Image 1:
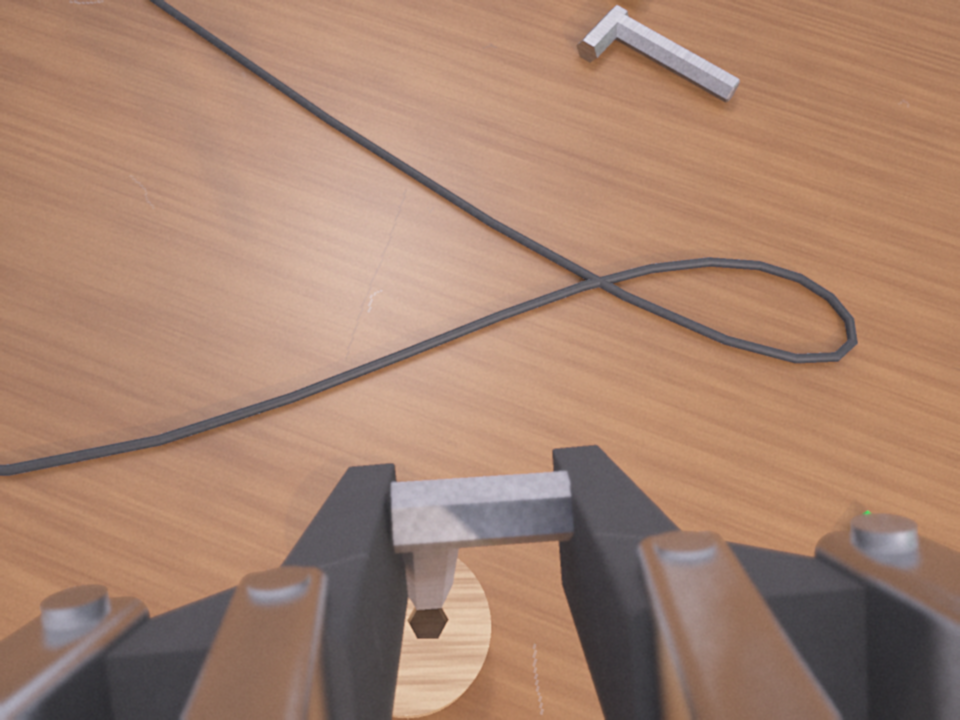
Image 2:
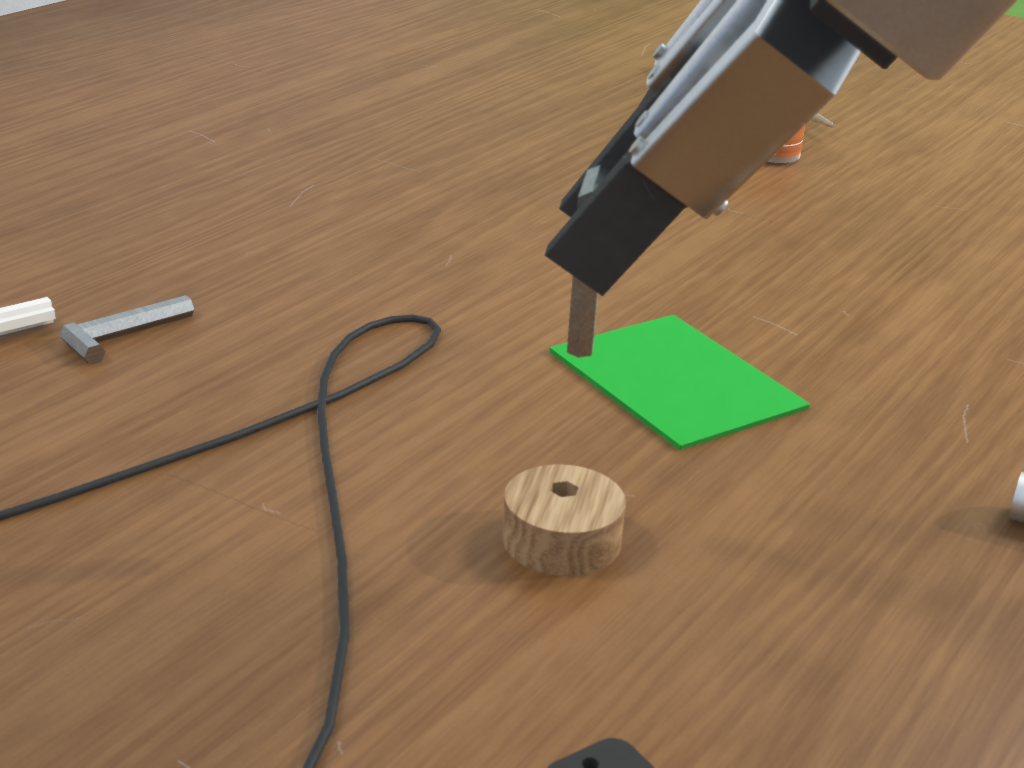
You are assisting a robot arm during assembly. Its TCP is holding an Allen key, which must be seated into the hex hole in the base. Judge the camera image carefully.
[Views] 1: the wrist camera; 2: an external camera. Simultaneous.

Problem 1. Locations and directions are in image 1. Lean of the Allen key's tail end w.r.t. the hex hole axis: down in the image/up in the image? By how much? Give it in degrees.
up, 0.1°
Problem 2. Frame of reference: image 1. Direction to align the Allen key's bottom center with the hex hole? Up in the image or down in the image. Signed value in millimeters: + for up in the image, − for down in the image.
+1.1
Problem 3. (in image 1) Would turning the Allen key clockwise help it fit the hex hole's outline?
Yes.
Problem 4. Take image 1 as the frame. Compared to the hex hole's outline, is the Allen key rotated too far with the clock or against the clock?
against
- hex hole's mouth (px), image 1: [427, 619]
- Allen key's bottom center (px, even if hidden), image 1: [428, 587]
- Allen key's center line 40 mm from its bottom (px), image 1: [429, 525]
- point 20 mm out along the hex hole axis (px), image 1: [428, 604]
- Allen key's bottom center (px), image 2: [579, 351]
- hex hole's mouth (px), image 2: [564, 489]
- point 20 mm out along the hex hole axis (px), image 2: [569, 429]
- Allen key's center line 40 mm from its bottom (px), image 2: [591, 215]
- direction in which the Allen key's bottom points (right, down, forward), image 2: [-0.05, 0.87, 0.49]
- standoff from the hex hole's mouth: 45.0 mm
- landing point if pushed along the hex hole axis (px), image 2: [567, 490]
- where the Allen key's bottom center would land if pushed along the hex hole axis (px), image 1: [426, 625]
